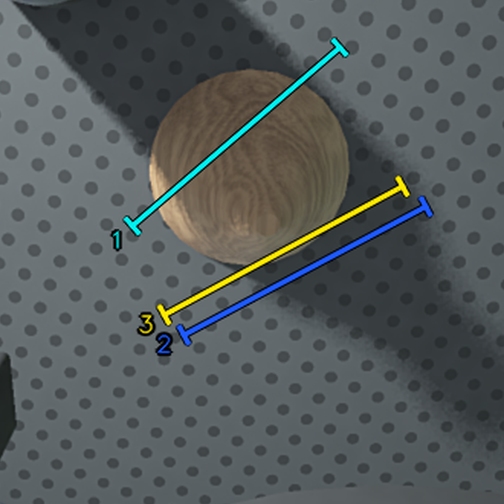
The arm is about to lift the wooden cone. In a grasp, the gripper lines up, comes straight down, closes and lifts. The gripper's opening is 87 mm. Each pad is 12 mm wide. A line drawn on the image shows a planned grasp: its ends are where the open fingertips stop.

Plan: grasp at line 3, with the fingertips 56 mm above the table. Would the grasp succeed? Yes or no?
No
